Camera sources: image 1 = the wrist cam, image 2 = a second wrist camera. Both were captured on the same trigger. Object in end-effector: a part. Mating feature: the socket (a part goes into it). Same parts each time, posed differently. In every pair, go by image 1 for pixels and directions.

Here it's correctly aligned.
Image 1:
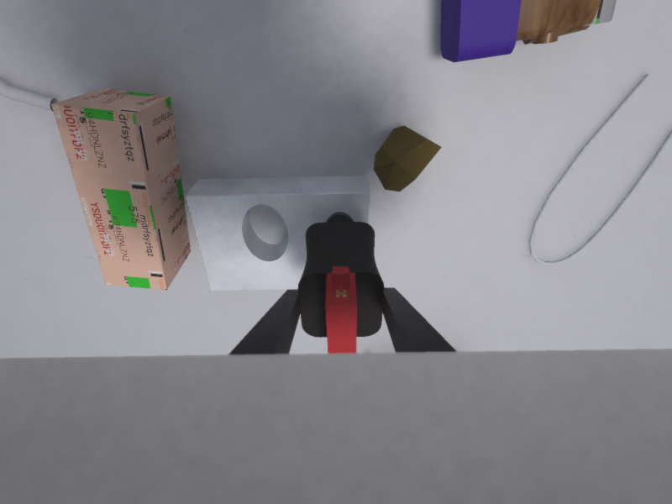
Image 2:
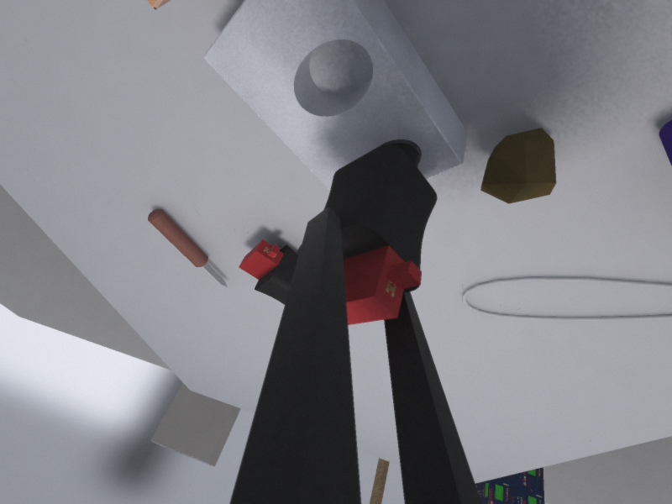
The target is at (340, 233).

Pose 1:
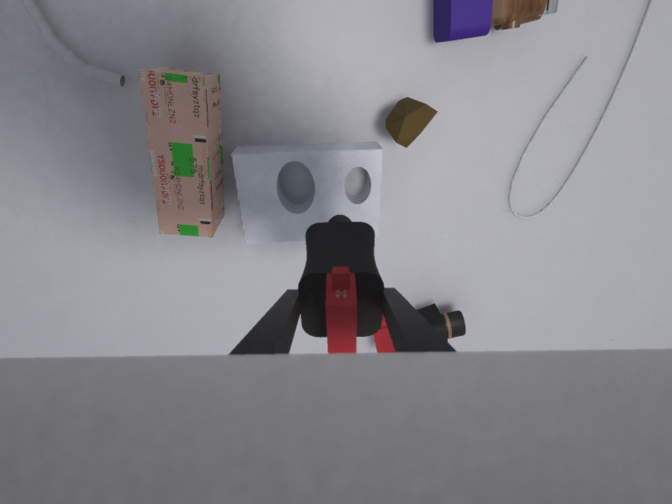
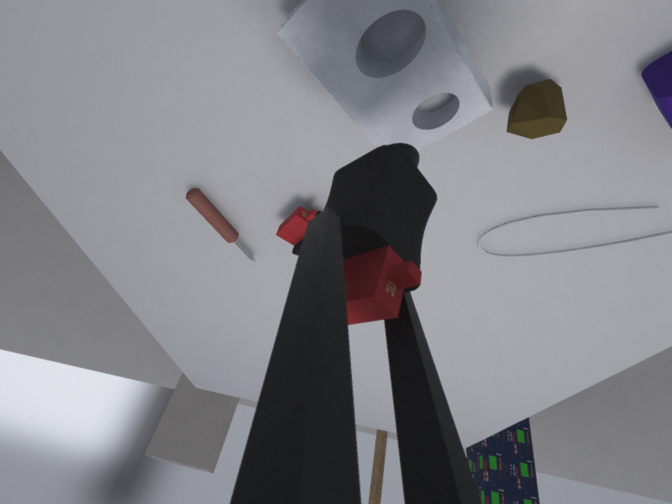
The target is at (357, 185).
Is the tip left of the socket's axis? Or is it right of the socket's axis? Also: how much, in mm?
18.0 mm left
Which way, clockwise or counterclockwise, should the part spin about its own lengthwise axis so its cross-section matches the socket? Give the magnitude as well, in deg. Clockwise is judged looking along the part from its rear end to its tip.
0.3° clockwise
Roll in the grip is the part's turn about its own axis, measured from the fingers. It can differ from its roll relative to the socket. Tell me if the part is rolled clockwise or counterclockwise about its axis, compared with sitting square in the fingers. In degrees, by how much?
0.0°
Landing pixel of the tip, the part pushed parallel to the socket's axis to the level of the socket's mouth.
(333, 199)
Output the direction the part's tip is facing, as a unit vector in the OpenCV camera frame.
[0.00, -0.55, 0.84]
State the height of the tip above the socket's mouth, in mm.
53.0

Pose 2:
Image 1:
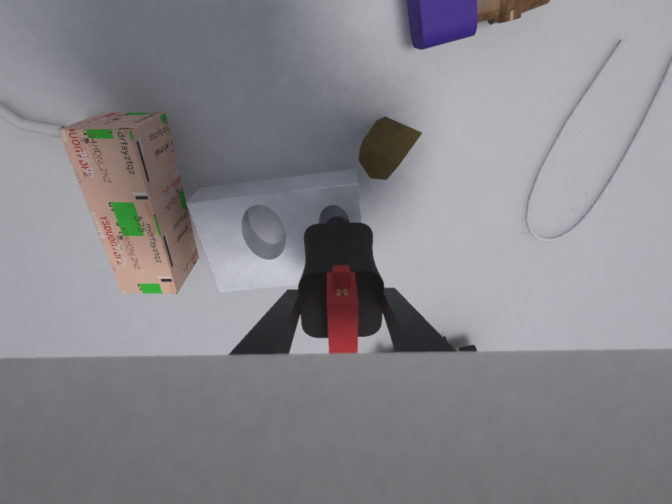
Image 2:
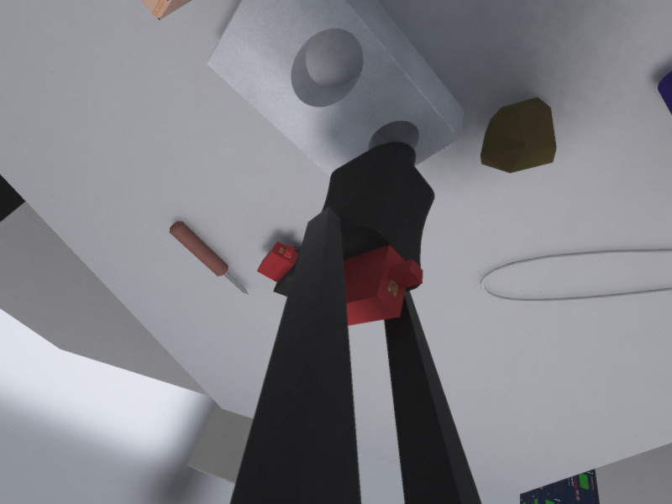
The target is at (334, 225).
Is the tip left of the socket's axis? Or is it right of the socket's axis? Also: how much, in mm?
1.9 mm right
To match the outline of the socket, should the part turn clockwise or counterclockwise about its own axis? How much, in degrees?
5.9° counterclockwise
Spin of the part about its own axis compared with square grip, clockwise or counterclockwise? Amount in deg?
0.0°
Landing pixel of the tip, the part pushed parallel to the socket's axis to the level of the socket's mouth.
(337, 226)
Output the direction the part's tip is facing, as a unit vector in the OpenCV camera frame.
[-0.02, -0.53, 0.85]
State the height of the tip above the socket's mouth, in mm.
10.3

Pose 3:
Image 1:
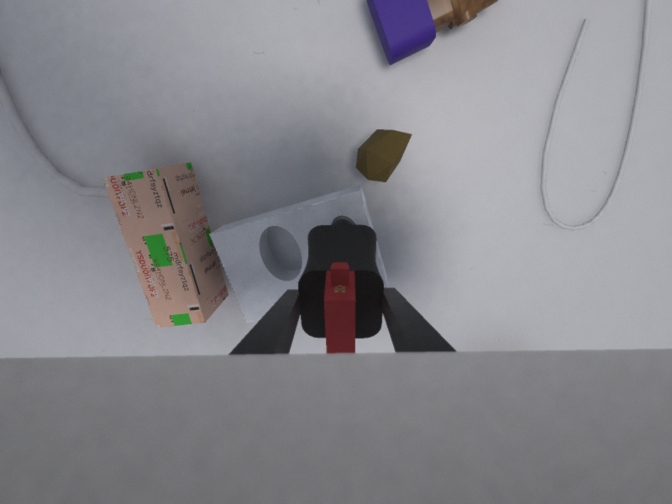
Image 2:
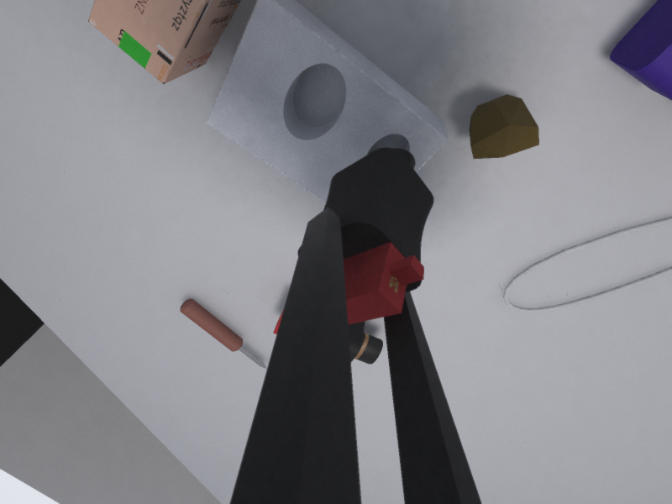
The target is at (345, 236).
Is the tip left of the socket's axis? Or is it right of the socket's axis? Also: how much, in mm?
1.2 mm left
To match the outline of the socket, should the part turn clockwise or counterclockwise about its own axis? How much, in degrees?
16.5° counterclockwise
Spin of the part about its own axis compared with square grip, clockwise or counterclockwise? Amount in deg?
0.0°
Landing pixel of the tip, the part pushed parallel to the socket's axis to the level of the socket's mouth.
(344, 232)
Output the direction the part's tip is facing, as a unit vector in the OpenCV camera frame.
[0.03, -0.50, 0.87]
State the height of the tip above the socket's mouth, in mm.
13.9

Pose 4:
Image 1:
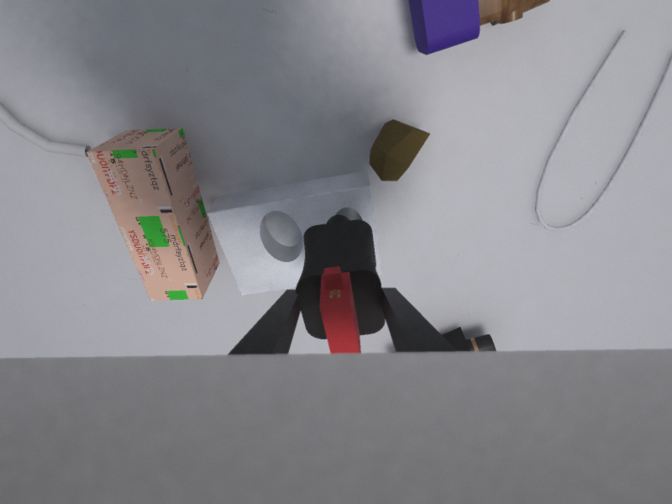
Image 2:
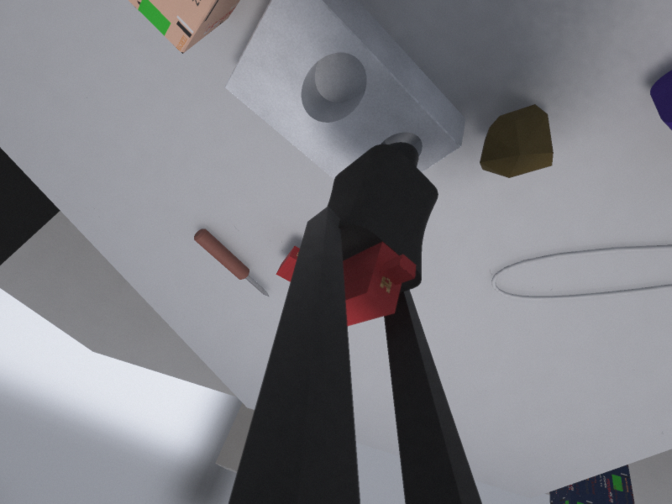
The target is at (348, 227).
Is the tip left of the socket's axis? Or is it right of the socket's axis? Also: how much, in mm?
4.9 mm left
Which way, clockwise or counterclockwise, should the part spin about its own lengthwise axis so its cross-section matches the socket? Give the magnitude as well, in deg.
1.4° counterclockwise
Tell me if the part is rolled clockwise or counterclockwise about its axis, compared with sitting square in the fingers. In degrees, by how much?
7.7° counterclockwise
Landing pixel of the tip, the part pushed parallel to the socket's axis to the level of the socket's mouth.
(340, 219)
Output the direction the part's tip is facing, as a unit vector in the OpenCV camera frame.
[0.00, -0.55, 0.84]
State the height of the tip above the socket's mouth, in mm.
16.7
